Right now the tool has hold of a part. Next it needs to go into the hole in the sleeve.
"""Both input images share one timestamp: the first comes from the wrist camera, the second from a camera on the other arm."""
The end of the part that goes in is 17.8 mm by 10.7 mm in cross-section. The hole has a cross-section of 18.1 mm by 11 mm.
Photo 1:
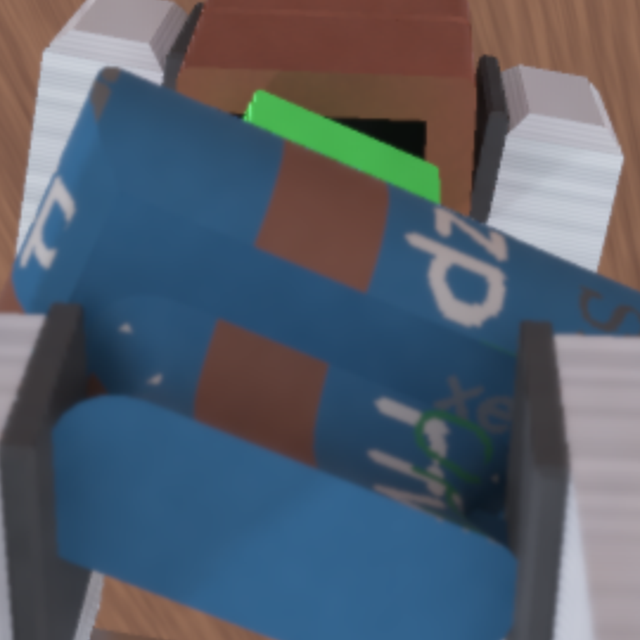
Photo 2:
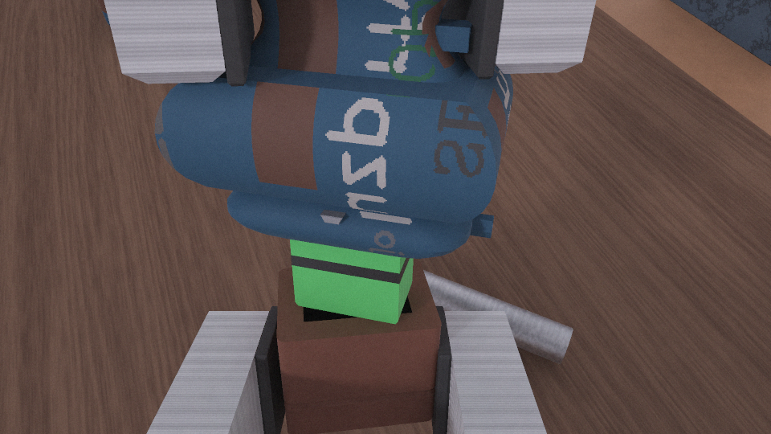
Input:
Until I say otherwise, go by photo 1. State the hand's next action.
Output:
Turn the part 23° counterclockwise, as seen from its back end. Then slide it straight in.

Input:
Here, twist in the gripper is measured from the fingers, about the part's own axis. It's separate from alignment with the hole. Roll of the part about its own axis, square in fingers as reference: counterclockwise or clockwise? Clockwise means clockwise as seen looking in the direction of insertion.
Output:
clockwise

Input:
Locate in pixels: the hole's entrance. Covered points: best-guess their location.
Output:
[324, 172]

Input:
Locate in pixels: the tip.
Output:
[324, 174]

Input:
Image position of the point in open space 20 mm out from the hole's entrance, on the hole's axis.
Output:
[311, 282]

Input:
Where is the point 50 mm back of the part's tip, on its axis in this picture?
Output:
[280, 526]

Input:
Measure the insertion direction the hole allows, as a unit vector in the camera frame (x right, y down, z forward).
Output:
[0.01, -0.36, 0.93]

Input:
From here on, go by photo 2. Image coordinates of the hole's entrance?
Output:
[355, 296]

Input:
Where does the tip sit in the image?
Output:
[355, 296]

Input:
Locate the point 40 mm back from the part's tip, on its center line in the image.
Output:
[351, 65]

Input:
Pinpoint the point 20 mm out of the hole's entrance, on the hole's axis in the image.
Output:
[353, 195]

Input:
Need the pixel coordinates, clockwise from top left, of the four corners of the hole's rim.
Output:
[302, 281], [401, 273], [412, 312], [303, 322]

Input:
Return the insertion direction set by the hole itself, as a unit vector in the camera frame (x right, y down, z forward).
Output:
[-0.02, 0.86, 0.51]

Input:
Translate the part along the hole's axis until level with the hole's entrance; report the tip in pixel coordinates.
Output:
[355, 296]

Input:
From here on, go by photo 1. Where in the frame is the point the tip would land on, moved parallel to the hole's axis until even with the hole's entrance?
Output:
[324, 173]
